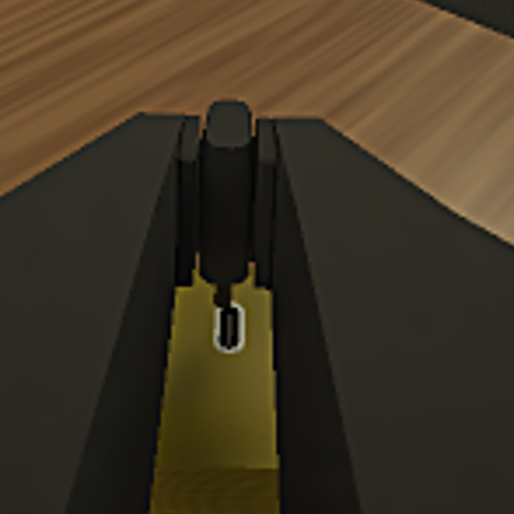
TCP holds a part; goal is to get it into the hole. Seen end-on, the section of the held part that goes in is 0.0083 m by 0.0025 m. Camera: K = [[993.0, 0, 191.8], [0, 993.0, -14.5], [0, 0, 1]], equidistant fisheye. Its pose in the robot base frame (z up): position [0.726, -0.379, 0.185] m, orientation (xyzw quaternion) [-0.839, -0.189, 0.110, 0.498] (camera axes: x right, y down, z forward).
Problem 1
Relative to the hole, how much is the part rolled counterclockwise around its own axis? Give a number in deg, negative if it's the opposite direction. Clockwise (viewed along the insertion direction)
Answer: 0.1
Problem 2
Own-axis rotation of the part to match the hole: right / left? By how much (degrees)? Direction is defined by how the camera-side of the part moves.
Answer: Left, 0.1 deg
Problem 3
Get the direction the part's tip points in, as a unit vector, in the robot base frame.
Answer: [0.00, 0.00, -1.00]
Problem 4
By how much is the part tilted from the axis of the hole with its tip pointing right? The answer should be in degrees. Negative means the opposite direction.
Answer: 0.0
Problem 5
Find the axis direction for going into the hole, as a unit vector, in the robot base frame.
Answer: [0.00, 0.00, -1.00]
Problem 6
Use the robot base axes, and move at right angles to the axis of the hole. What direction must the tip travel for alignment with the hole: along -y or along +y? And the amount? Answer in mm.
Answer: 0 mm
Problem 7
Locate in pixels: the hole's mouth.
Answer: (229, 327)
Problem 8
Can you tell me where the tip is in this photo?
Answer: (223, 288)
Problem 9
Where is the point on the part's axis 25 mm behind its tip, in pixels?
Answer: (227, 153)
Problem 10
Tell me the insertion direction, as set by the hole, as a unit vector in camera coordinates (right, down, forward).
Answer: [0.00, 0.88, 0.48]
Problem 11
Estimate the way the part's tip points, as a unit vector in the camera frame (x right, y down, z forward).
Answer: [0.00, 0.88, 0.48]
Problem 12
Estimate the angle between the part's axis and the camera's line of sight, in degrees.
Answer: 43.9 deg
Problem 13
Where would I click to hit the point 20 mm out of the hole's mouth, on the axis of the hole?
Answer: (233, 229)
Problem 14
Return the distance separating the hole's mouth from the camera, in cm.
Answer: 15.0 cm
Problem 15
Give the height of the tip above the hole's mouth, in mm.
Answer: 8 mm
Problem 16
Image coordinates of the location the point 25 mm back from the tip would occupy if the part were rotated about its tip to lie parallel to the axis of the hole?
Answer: (227, 153)
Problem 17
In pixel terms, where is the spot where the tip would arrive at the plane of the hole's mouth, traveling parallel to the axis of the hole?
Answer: (221, 326)
